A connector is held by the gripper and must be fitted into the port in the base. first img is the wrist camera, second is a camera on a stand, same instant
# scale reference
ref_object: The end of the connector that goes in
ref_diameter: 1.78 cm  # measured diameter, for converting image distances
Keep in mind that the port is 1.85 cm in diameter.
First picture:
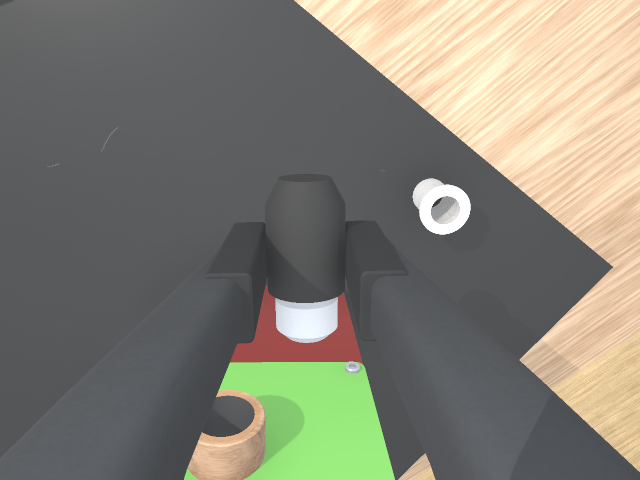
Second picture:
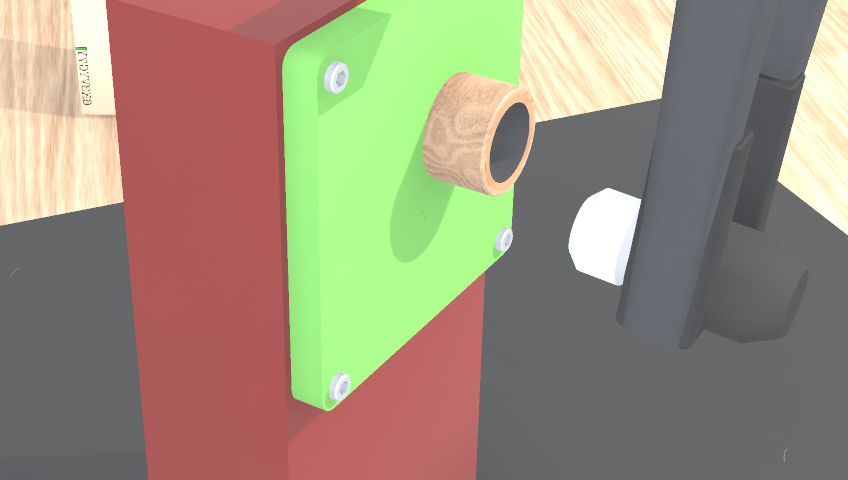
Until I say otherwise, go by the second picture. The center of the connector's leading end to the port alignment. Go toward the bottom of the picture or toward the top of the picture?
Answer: up
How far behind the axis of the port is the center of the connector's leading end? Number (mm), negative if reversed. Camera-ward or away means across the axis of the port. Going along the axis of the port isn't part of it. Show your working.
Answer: The second picture: tip at (582, 225), port at (509, 142)
The first picture: tip at (307, 332), port at (224, 415)
Let g be the gap along the axis, d the offset away from the second picture's camera, and s the offset downward in the second picture
s ≈ 12.3 mm
In the second picture it looks 18.7 mm out along the axis: 0.91 g + 0.41 d - 0.01 s = 18.7
In the first picture it looks 24.3 mm across the axis (right is positive): -0.78 d + 0.62 s = 24.3
Solving: g = 30.3 mm, d = -21.4 mm
Final answer: -21.4
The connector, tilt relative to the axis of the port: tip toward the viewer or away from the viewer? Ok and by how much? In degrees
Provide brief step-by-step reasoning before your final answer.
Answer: Tip at (582, 225)
30 mm back along its center line: (720, 276)
If it were straight, that would be at (720, 267)
The difference has a component of 3.7 px away from the viewer
At about 1.41 px/mm, that's 3.7 / 1.41 = 2.6 mm
Its tail end leans asin(2.6 / 30) = 5° that way, so its tip points toward the viewer
Final answer: toward, 5°
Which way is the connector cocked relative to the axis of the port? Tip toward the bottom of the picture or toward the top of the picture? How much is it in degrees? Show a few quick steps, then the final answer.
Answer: Tip at (582, 225)
30 mm back along its center line: (720, 276)
If it were straight, that would be at (720, 267)
The difference has a component of 8.6 px toward the bottom of the picture
At about 5.13 px/mm, that's 8.6 / 5.13 = 1.7 mm
Its tail end leans asin(1.7 / 30) = 3° that way, so its tip points toward the top of the picture
Final answer: up, 3°
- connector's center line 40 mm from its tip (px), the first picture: (305, 197)
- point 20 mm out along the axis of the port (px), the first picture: (223, 361)
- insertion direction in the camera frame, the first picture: [-0.04, 0.93, 0.36]
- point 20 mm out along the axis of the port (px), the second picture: (590, 166)
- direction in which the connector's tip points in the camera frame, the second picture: [-0.87, -0.34, 0.35]
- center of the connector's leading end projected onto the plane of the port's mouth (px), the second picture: (453, 185)
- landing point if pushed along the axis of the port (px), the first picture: (303, 415)
